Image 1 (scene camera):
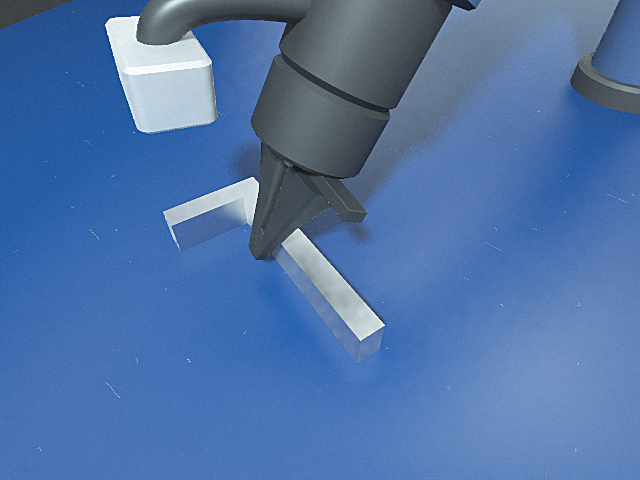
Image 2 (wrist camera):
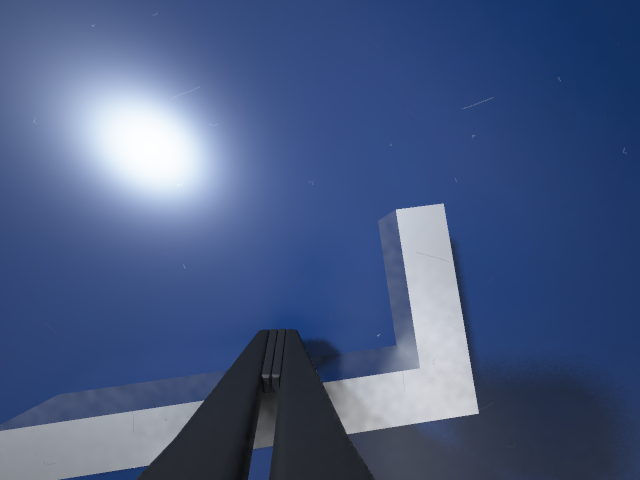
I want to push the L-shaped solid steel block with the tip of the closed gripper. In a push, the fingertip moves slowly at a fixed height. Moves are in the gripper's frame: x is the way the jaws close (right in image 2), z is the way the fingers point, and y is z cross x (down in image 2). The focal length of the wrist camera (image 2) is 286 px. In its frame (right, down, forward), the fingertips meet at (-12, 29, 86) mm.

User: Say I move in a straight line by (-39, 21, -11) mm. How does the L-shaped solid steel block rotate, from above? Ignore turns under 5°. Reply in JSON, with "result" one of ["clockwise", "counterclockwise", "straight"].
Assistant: {"result": "counterclockwise"}

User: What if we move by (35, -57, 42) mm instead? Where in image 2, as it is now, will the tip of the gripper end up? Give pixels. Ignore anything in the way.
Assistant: (380, 127)
